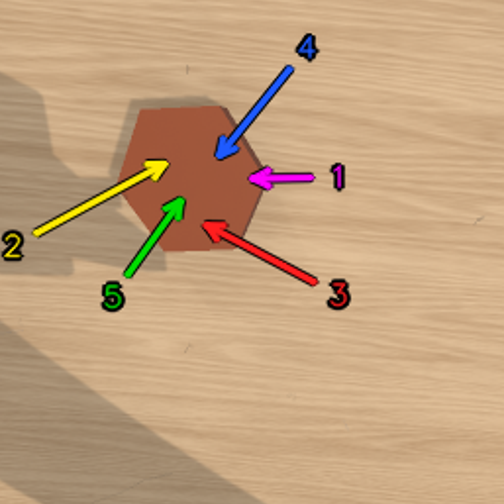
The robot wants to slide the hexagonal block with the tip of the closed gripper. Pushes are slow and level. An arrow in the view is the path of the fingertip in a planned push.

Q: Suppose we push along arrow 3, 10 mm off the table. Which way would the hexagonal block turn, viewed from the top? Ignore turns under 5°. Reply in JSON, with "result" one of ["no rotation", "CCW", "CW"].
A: {"result": "CW"}
